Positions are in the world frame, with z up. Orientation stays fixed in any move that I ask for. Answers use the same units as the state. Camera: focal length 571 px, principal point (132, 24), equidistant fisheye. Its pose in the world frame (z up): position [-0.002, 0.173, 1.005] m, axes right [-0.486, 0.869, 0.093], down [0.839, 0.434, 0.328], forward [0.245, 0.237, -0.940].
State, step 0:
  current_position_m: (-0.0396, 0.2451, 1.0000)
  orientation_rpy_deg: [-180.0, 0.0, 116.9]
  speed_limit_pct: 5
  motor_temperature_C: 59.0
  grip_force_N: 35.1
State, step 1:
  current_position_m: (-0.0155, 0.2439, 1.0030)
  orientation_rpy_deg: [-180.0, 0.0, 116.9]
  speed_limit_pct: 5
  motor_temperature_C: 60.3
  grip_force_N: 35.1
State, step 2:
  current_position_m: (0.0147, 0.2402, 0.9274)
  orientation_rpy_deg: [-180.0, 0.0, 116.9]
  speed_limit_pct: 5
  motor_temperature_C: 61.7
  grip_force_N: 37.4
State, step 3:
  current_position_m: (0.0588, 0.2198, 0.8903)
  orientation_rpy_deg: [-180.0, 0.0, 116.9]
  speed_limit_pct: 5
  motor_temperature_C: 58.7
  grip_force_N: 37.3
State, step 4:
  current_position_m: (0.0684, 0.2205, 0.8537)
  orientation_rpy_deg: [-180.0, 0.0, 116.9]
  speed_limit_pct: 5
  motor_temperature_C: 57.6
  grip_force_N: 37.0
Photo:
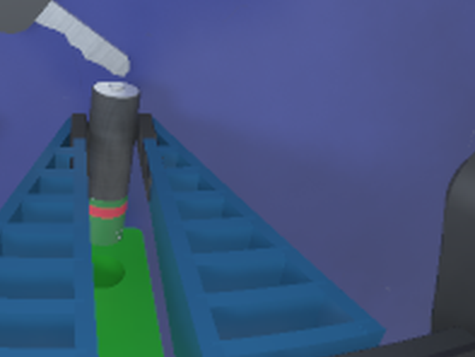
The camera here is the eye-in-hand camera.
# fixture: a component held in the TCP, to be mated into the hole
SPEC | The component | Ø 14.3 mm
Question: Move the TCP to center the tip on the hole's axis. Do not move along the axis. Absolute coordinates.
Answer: (0.0684, 0.2205, 0.8552)
